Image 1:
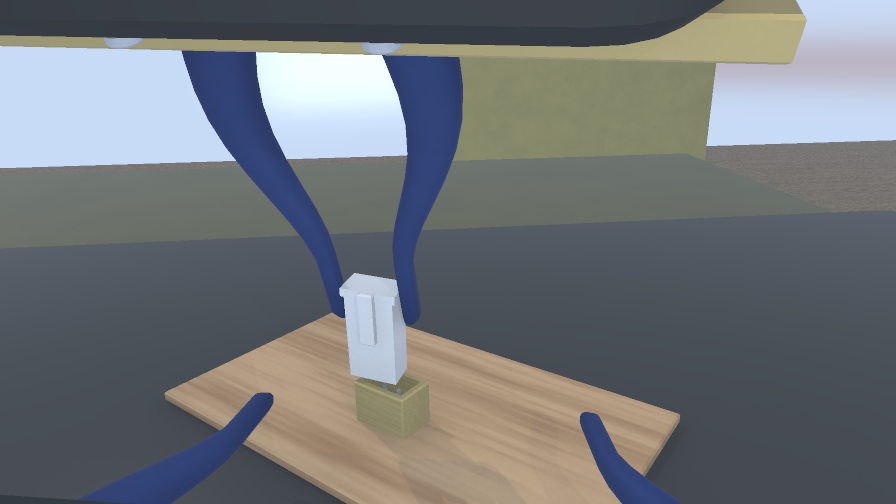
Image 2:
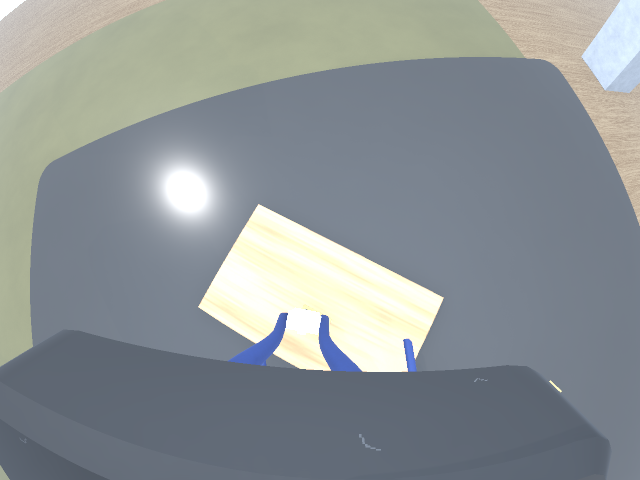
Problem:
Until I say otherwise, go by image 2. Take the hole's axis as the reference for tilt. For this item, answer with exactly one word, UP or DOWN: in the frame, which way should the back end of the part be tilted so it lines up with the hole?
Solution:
UP
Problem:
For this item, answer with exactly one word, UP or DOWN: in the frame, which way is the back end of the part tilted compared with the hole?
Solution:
DOWN
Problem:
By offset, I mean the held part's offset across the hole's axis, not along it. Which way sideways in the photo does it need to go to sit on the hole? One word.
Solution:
right
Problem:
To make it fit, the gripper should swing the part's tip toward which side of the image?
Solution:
Right
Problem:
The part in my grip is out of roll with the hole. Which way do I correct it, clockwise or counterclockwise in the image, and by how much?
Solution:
Clockwise, by 17°.
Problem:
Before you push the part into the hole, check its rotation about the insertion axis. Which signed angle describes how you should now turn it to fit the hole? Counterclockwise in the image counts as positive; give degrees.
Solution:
-17°
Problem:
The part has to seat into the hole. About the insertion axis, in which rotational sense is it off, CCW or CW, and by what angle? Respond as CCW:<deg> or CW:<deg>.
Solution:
CCW:17
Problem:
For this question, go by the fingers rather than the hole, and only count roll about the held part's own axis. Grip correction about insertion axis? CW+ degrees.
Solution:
-8°
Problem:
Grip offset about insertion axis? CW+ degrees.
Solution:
+8°
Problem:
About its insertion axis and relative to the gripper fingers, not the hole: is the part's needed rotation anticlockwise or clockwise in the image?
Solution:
anticlockwise
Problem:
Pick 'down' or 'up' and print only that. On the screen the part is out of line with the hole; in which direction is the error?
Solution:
up
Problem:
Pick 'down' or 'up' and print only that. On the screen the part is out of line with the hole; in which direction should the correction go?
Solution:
down
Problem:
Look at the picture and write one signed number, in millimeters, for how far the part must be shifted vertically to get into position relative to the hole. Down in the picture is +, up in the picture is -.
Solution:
+1.8 mm
